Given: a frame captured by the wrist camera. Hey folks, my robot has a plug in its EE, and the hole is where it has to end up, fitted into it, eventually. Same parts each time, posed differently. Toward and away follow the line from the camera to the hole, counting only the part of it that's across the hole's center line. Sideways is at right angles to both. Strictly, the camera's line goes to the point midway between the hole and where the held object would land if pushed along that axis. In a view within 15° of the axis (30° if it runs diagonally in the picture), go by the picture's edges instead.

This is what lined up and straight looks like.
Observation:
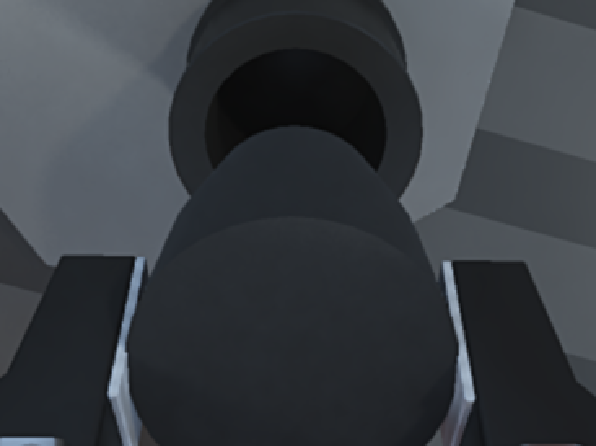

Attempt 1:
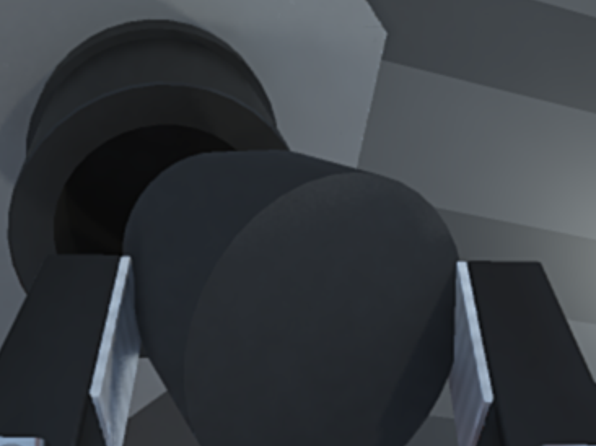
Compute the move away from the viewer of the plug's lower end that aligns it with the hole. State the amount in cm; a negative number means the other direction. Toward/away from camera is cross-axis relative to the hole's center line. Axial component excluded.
+0.2
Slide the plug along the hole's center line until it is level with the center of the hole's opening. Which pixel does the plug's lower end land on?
[201, 208]
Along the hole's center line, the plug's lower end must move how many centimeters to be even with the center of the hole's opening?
1.1 cm

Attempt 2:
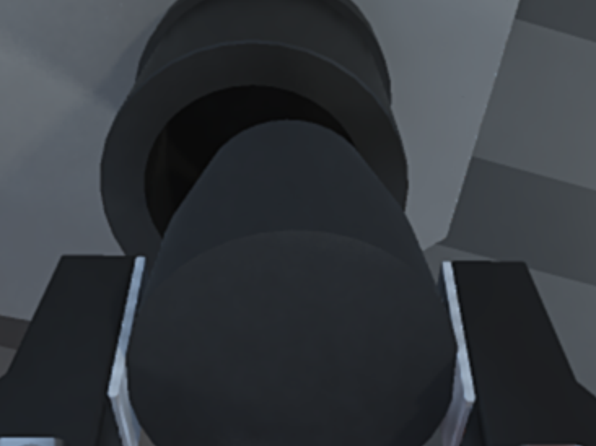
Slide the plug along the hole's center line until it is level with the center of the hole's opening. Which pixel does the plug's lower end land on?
[287, 189]
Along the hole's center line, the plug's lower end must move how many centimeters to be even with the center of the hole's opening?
0.3 cm

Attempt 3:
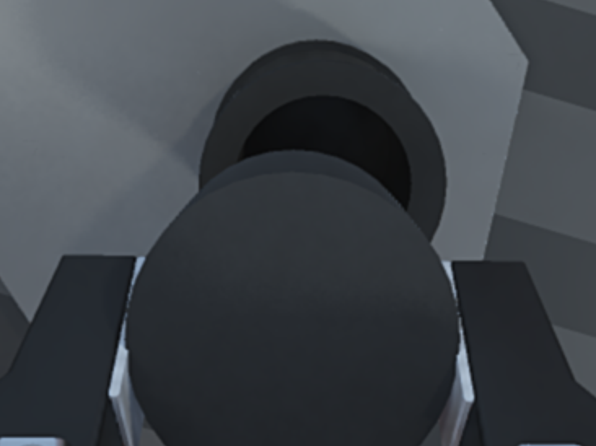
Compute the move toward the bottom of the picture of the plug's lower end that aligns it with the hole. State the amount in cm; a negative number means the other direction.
-0.2
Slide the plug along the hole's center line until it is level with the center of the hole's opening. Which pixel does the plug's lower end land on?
[294, 191]
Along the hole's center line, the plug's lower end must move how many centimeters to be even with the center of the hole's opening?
Can't tell exactly when looking along the axis: roughly 1.6 to 3.2 cm. A side view would help.

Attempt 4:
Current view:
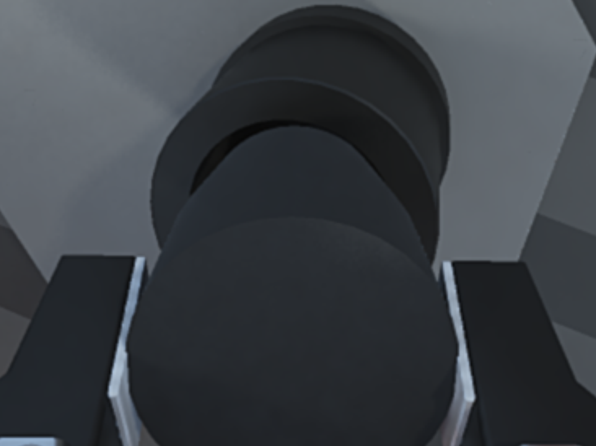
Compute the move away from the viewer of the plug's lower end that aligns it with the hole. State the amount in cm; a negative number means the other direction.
+0.6
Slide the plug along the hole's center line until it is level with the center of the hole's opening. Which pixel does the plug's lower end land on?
[301, 188]
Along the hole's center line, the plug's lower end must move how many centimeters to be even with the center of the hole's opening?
0.6 cm
